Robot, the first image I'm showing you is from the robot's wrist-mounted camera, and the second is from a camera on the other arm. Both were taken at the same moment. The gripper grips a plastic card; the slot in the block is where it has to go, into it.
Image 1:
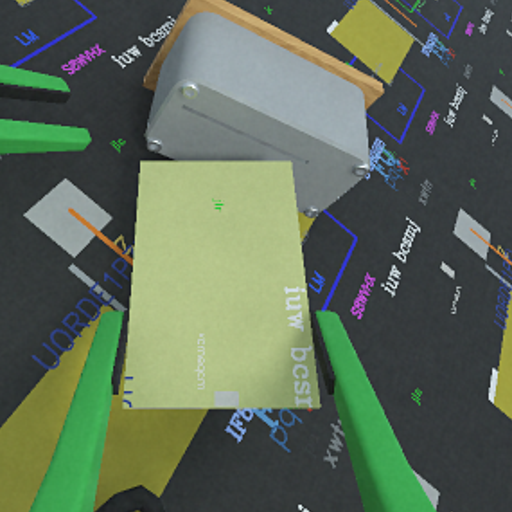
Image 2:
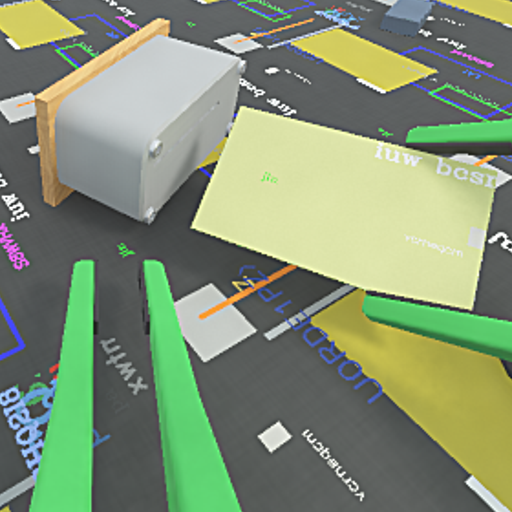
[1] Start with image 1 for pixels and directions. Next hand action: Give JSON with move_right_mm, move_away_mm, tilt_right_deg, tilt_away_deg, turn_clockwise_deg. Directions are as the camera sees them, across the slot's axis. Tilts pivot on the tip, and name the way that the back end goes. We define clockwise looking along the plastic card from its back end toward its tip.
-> {"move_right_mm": 10.4, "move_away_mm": 2.9, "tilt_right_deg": -7, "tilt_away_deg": -3, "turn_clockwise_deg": 26}
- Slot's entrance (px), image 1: [247, 135]
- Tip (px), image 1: [215, 161]
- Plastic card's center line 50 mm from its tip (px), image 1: [218, 288]
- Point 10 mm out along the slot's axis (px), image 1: [245, 155]
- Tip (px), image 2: [217, 164]
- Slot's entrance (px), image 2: [188, 131]
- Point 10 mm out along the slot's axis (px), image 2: [211, 139]
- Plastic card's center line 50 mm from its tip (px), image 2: [360, 207]
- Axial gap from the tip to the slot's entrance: 17.6 mm
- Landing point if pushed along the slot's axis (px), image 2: [175, 147]
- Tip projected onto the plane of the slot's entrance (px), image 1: [220, 127]
